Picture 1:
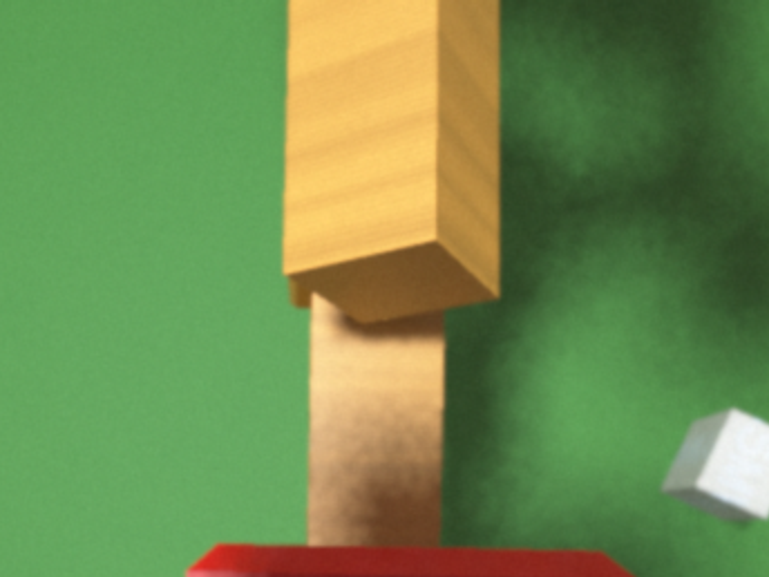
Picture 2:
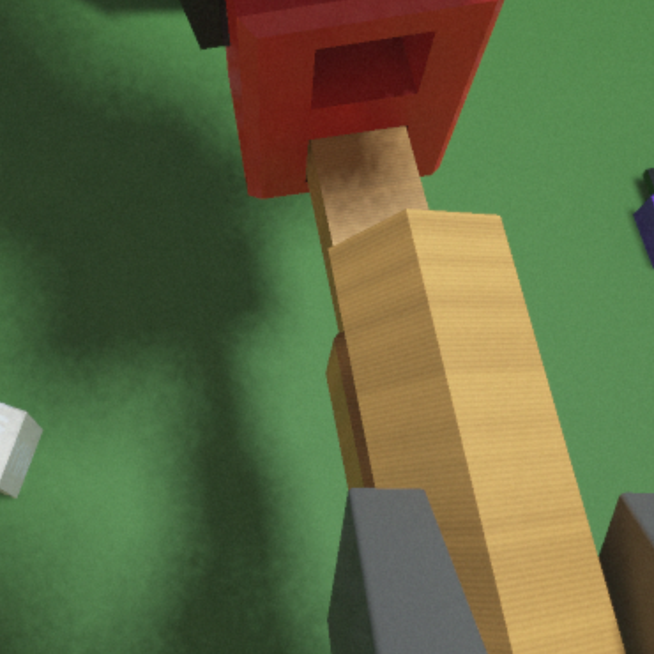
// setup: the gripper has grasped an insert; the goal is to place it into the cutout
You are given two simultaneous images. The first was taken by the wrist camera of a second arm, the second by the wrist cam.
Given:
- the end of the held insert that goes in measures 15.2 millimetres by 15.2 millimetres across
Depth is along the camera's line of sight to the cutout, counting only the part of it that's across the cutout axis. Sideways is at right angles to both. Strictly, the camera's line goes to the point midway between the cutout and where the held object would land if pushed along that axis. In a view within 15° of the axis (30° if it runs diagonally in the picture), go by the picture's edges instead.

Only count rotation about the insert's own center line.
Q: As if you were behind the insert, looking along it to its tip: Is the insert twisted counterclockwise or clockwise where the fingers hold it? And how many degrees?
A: Clockwise, 24.4 degrees
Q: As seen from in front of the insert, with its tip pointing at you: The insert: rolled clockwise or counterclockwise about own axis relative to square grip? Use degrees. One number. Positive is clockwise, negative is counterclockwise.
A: -24.4
